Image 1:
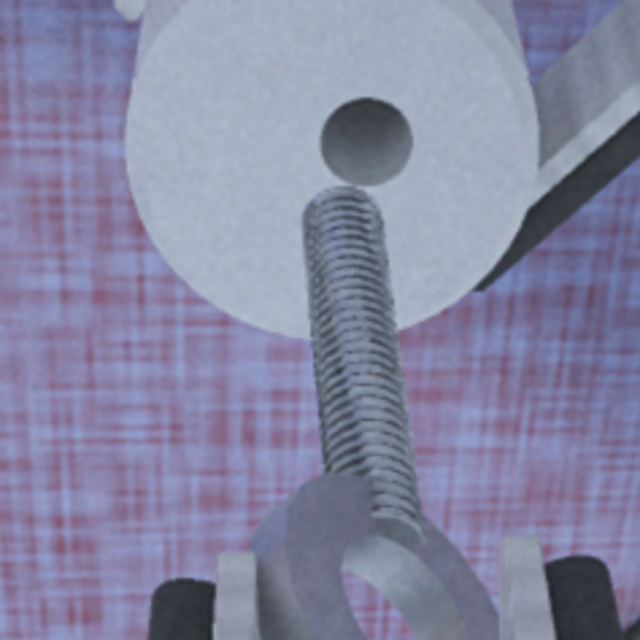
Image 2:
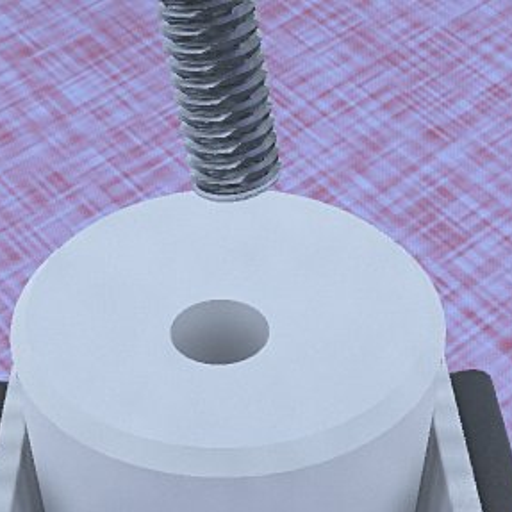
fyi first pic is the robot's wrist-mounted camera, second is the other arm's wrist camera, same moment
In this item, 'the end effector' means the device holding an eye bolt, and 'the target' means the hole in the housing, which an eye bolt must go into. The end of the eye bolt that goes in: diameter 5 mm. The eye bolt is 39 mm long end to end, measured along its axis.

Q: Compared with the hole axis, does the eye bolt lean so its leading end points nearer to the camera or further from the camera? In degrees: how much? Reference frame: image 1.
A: nearer, 10°

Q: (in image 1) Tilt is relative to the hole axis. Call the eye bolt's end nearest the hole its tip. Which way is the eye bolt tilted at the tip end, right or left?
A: Left

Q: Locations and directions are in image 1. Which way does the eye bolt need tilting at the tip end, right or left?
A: Right
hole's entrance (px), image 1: (366, 143)
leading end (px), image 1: (341, 218)
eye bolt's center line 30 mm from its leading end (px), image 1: (384, 609)
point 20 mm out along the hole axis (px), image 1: (377, 309)
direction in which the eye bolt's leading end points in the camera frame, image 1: [-0.08, -0.82, 0.57]
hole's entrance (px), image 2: (219, 331)
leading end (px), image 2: (237, 180)
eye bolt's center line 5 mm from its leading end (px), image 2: (221, 91)
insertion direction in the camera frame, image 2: [0.04, 0.66, 0.75]
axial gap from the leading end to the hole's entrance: 9 mm
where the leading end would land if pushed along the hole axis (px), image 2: (238, 315)
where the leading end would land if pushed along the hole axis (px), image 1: (338, 146)

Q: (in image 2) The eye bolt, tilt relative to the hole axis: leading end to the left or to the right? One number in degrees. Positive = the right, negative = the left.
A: 9

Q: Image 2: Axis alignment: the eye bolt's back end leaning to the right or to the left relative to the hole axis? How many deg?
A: left, 9°
